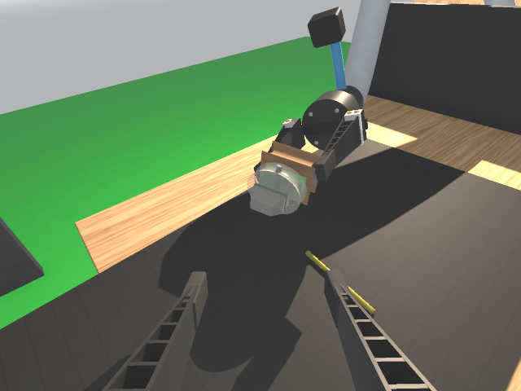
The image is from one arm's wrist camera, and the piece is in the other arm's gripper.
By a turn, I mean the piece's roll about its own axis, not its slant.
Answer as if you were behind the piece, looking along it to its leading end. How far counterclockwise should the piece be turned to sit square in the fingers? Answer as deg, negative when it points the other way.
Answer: -23
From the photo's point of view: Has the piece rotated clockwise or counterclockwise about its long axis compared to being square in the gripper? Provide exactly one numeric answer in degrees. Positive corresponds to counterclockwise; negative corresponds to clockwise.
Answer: -23
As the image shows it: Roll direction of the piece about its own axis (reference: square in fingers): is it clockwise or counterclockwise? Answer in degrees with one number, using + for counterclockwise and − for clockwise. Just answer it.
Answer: -23
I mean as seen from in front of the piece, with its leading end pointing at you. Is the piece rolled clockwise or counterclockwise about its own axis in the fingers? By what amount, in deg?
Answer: 23° clockwise
